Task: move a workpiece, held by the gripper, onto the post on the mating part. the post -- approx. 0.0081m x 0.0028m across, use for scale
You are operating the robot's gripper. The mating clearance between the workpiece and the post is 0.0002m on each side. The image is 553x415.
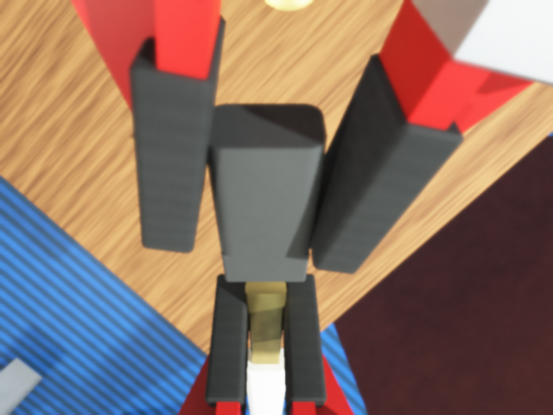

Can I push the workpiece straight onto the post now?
Yes. It's lined up and straight, so push it straight on.
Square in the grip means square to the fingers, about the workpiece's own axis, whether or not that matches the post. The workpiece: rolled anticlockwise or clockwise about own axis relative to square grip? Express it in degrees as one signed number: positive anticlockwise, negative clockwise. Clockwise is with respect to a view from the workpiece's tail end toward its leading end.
-0.1
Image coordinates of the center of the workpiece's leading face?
(265, 261)
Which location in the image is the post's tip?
(265, 287)
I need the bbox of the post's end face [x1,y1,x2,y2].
[245, 281, 286, 293]
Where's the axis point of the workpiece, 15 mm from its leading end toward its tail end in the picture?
(265, 205)
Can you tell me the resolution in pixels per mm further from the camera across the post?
4.5
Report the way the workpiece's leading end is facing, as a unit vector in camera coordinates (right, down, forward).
[0.00, 0.66, 0.75]
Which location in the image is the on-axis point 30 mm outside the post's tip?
(265, 177)
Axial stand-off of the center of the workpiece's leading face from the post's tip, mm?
9.3 mm
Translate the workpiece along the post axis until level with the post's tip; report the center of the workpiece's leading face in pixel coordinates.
(265, 287)
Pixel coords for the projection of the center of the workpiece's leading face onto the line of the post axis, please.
(265, 261)
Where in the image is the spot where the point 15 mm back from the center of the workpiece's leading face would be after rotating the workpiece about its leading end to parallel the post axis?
(265, 205)
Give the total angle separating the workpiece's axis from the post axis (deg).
0.1
